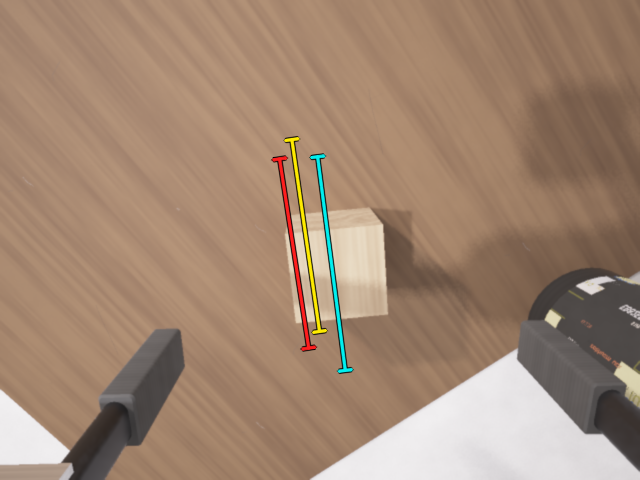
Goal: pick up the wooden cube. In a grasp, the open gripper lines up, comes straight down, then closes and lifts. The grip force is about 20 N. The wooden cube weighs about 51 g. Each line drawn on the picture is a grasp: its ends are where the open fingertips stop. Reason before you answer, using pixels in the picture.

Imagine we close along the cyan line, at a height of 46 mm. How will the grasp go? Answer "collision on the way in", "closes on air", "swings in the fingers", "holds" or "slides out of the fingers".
Open fingertips: (317, 156) and (345, 370)
Way in: clear.
Between the pads: nothing. They close 2 mm short of it.
Answer: closes on air
